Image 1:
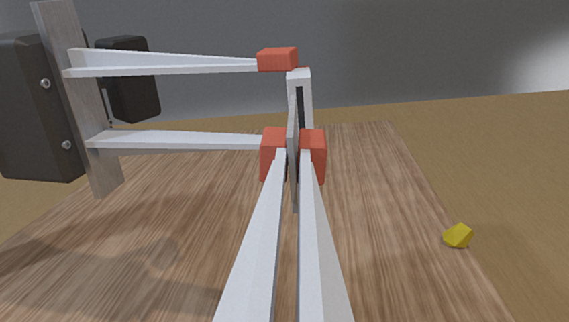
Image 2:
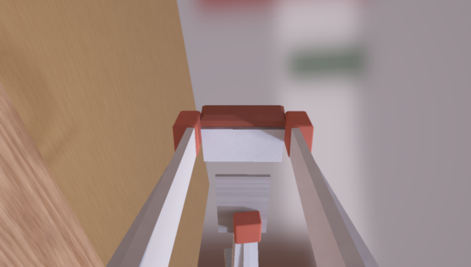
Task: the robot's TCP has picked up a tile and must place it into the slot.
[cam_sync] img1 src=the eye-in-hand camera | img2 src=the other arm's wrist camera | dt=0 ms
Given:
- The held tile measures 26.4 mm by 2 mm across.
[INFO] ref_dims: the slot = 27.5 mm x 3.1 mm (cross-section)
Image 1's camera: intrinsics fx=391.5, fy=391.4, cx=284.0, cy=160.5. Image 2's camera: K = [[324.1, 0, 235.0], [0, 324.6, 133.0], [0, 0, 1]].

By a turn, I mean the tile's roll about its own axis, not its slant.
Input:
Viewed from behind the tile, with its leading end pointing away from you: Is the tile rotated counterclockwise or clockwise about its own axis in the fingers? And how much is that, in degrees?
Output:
Counterclockwise, 6°
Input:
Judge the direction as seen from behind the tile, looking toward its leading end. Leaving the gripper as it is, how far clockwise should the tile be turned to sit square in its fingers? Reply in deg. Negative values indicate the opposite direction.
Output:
6
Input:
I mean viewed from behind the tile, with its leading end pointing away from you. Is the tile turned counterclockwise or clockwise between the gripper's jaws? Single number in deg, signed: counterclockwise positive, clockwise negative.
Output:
6
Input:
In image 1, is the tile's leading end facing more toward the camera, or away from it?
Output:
Away
